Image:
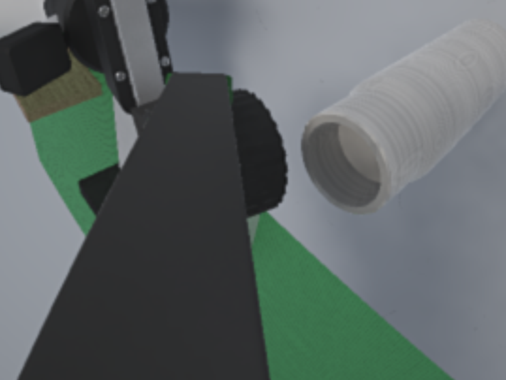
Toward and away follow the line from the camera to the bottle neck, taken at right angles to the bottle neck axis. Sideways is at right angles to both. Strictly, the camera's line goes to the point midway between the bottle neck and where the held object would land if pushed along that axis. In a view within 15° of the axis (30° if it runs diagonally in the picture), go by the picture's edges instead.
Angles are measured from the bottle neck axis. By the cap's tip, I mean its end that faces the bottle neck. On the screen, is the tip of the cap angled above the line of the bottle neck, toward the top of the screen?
No
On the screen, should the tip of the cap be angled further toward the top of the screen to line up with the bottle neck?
Yes
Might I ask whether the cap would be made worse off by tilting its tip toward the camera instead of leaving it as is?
Yes
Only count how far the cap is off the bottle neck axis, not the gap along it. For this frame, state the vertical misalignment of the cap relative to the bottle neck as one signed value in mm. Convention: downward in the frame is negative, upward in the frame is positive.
+16.8 mm
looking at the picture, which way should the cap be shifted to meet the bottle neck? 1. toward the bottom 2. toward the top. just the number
1
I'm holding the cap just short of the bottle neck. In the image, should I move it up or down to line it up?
down
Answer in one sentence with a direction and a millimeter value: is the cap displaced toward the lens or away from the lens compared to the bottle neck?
It is displaced 15.5 mm away from the lens.
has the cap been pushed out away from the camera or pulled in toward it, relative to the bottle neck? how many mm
pushed out away from the camera, 15.5 mm
